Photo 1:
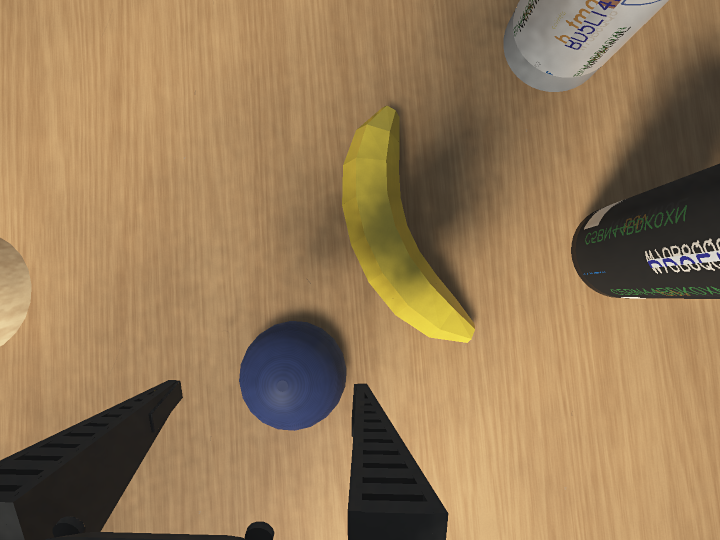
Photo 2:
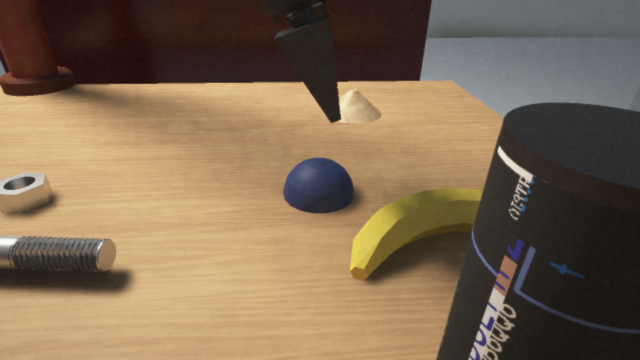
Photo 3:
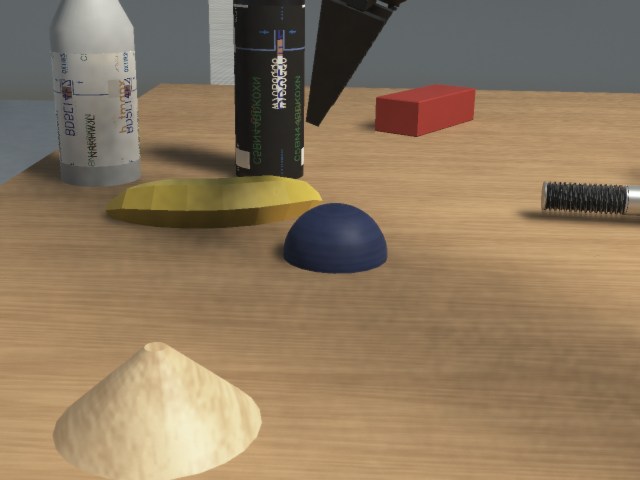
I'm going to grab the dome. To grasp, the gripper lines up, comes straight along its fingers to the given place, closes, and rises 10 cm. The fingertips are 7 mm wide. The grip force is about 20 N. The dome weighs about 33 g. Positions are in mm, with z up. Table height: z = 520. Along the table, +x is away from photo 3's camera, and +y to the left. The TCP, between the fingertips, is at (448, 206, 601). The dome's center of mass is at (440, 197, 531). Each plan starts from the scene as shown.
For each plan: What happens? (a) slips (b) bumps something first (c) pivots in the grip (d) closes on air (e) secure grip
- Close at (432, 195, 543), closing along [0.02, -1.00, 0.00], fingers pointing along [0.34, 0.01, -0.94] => a
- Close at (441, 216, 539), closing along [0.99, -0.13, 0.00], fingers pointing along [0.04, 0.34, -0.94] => a
